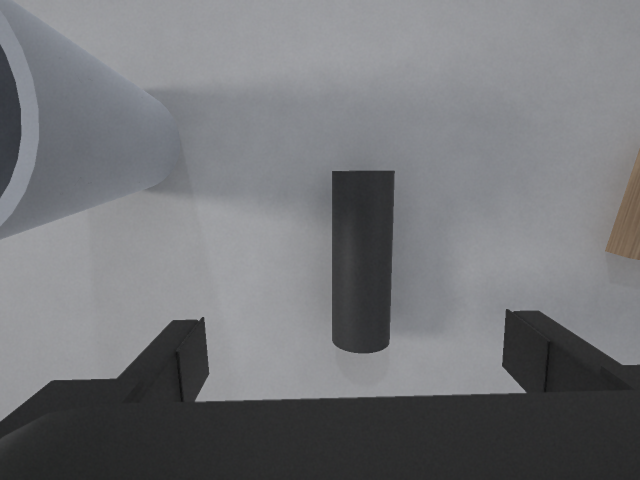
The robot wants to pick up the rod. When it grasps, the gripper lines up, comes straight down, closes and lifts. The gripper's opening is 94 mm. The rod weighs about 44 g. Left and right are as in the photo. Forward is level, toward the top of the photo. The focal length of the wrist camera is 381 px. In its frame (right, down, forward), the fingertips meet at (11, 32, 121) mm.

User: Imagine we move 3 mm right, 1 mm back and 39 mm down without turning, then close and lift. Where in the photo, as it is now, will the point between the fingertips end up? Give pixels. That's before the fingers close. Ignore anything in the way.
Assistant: (354, 301)

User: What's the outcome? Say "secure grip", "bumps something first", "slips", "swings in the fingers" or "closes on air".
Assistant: closes on air

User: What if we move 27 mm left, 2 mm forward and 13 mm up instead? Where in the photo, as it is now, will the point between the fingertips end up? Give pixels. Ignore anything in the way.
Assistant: (265, 355)

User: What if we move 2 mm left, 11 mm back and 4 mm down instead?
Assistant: (347, 368)

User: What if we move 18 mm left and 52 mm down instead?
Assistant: (304, 289)

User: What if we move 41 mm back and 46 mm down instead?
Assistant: (344, 381)

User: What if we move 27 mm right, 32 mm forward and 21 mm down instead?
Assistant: (427, 232)

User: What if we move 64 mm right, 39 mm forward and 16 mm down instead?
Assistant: (542, 214)

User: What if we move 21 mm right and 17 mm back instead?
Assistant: (417, 391)
